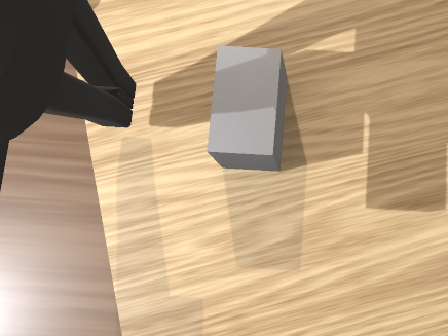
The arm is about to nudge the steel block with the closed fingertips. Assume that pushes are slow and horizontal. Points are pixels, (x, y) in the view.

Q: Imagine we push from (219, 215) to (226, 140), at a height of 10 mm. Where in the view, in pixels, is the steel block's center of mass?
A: (250, 111)

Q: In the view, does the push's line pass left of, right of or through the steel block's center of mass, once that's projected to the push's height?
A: Left of it

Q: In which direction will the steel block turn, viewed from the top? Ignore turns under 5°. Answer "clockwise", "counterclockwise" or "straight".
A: clockwise
